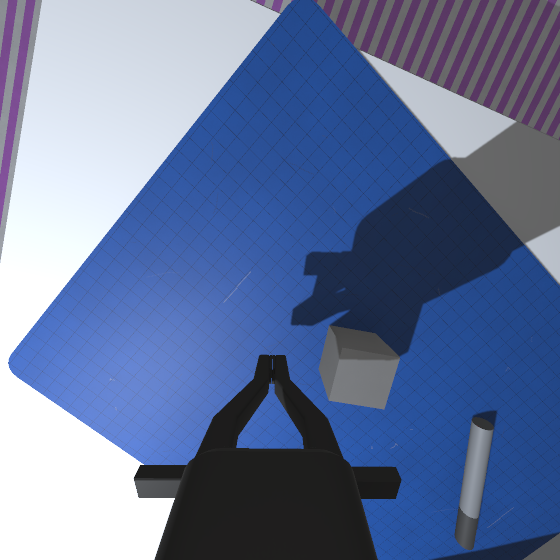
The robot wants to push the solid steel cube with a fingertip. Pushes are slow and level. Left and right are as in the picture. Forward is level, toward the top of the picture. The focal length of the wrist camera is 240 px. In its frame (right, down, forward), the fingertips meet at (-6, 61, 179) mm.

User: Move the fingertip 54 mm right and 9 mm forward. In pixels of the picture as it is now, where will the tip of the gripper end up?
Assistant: (345, 351)

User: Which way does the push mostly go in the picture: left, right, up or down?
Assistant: right

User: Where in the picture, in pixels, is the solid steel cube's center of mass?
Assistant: (354, 363)

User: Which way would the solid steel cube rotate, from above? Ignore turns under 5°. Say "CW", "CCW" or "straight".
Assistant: CW
